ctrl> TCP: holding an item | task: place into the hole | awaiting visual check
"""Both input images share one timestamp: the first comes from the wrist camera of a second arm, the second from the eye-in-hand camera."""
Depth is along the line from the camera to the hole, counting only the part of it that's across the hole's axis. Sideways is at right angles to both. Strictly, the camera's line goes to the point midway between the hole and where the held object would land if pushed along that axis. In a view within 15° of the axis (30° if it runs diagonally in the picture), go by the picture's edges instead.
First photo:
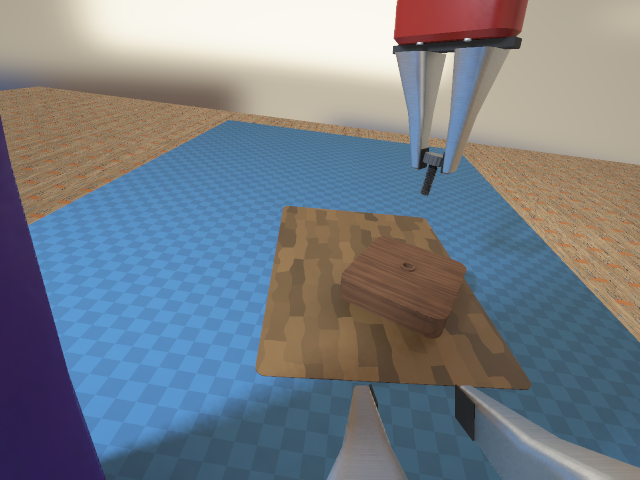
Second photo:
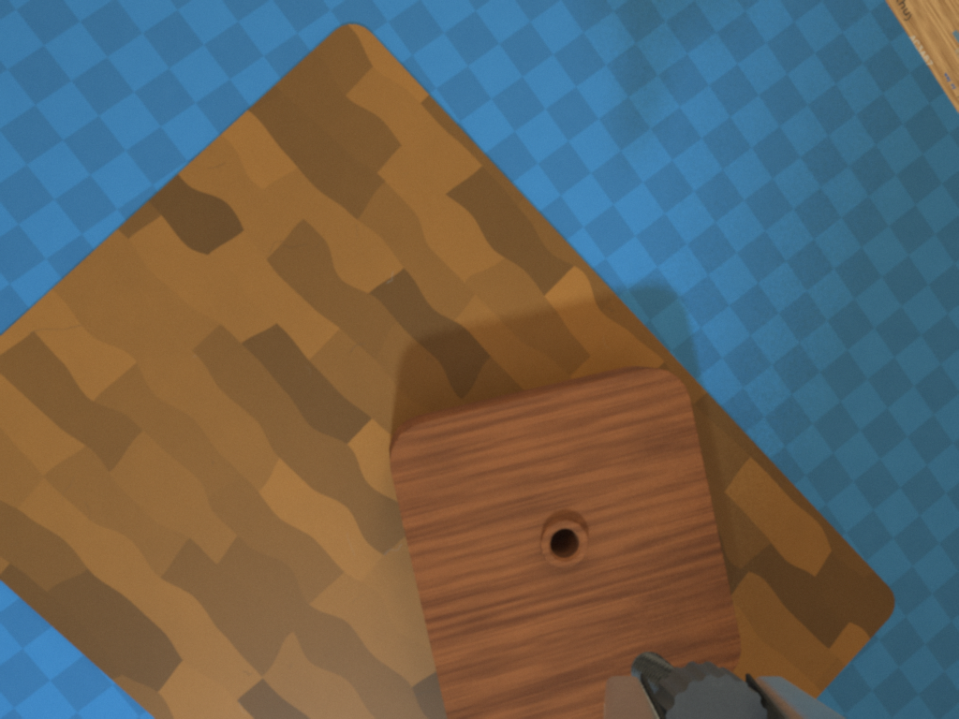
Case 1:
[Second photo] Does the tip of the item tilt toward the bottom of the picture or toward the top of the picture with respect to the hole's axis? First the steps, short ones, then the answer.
Tip at (648, 669)
20 mm back along its center line: (685, 704)
If it were straight, that would be at (685, 716)
The difference has a component of 11.9 px toward the top of the picture
At about 5.36 px/mm, that's 11.9 / 5.36 = 2.2 mm
Its rear end leans asin(2.2 / 20) = 6° that way, so its tip points toward the bottom of the picture
Answer: Down
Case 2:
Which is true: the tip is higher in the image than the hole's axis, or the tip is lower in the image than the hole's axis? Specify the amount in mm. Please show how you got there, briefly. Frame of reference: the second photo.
Tip at (648, 669), hole at (565, 544)
Gap along the axis ≈ 75.5 mm
Pushed straight in, it lands at (563, 565)
Its miss has a component of 21.1 px toward the bottom of the picture
Scale that way ≈ 3.22 px/mm
Offset = 21.1 / 3.22 = 6.6 mm
Answer: Lower, 6.6 mm
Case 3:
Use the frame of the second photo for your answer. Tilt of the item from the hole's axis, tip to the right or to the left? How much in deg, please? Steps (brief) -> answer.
Tip at (648, 669)
20 mm back along its center line: (685, 704)
If it were straight, that would be at (685, 716)
The difference has a component of 0.1 px to the right
At about 5.17 px/mm, that's 0.1 / 5.17 = 0.0 mm
Its rear end leans asin(0.0 / 20) = 0° that way
Answer: 0°
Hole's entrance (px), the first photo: (408, 265)
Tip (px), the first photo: (424, 194)
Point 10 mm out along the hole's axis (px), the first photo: (410, 256)
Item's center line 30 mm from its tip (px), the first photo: (435, 159)
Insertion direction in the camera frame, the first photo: [-0.10, 0.86, 0.50]
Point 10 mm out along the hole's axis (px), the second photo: (573, 553)
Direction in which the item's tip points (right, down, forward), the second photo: [-0.14, 0.10, 0.99]
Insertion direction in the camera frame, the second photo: [-0.14, -0.02, 0.99]
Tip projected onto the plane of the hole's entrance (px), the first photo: (404, 267)
